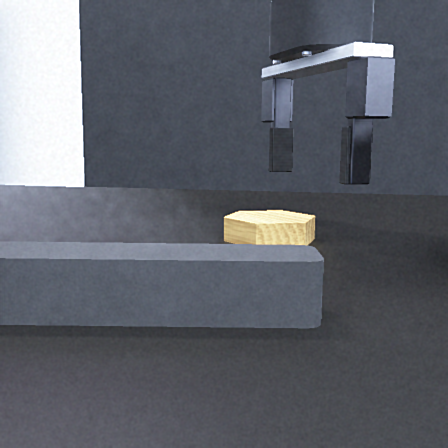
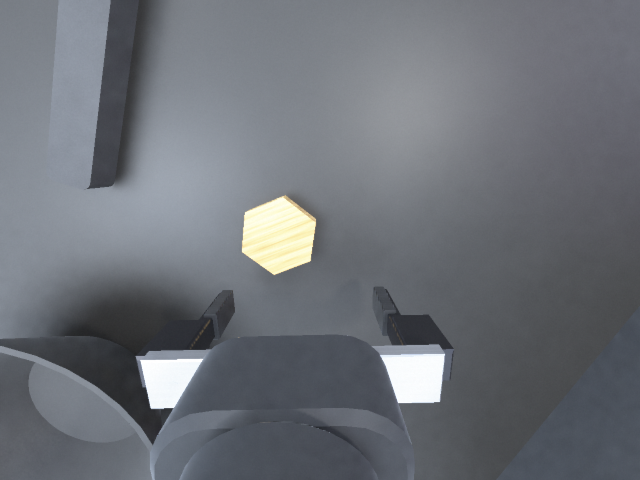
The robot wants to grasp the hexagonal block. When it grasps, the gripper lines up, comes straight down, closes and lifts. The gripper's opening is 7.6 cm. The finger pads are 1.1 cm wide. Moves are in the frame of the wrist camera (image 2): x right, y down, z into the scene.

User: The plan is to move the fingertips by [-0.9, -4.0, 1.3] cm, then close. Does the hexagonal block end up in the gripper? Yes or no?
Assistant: Yes

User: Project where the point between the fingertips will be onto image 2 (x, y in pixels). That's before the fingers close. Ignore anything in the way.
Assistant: [290, 227]

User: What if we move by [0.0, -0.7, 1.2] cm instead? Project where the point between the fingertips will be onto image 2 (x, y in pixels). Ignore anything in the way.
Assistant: [304, 283]

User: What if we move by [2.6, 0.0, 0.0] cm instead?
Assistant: [350, 299]

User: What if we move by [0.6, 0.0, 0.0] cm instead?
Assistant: [314, 299]

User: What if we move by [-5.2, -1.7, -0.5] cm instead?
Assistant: [204, 268]

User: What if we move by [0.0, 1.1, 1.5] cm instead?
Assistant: [304, 313]
